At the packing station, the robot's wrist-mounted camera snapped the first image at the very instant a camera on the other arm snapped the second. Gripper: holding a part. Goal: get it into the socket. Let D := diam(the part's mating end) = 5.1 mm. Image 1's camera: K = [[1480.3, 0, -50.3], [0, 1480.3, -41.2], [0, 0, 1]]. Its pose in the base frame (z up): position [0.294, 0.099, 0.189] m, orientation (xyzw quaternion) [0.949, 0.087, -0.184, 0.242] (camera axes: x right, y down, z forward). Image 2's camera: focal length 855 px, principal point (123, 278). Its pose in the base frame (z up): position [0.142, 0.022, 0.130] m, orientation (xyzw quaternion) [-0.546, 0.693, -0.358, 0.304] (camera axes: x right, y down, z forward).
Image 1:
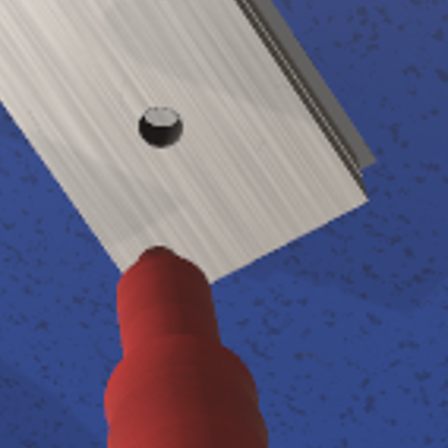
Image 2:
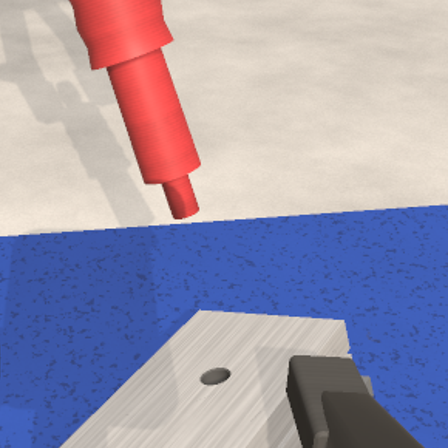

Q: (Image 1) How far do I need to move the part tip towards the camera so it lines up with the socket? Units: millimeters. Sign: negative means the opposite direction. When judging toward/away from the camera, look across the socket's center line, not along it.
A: 3
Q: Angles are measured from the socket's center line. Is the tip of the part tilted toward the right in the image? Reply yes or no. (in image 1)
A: no
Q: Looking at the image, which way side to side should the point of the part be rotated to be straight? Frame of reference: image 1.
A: Right
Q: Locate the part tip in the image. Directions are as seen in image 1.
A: (158, 264)
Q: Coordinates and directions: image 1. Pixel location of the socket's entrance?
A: (160, 127)
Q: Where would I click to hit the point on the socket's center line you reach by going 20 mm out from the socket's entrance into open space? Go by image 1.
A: (157, 190)
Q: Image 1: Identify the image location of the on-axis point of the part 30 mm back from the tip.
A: (181, 404)
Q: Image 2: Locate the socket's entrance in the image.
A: (215, 376)
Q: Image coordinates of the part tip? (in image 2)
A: (186, 214)
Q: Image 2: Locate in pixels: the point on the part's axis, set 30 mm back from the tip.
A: (132, 53)
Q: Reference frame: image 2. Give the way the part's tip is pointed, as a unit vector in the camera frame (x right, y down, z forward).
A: [0.33, 0.89, 0.30]
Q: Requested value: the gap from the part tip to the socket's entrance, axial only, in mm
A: 34 mm
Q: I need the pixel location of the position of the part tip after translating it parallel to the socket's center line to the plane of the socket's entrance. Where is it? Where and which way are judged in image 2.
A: (228, 368)
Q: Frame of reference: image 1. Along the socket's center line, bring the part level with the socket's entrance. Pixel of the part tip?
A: (163, 148)
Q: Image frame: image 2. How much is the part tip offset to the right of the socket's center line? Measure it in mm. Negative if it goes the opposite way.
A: 3
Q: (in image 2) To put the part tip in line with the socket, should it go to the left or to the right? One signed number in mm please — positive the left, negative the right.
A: 3
